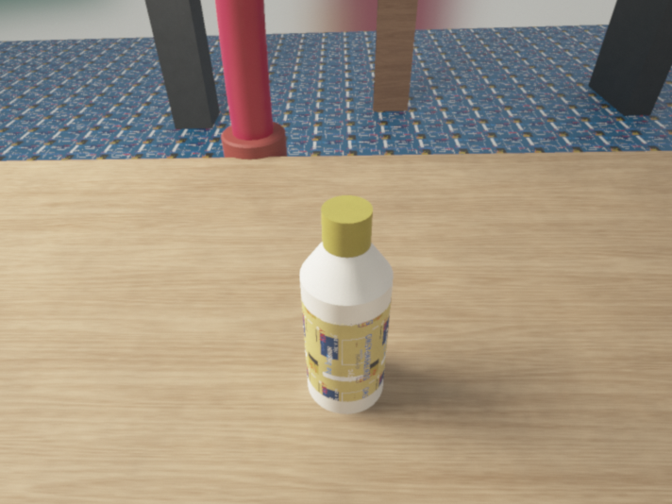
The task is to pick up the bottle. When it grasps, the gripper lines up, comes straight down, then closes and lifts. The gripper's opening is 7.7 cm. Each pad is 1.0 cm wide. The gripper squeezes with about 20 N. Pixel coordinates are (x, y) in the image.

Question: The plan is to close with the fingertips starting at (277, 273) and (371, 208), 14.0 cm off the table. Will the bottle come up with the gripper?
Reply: Yes
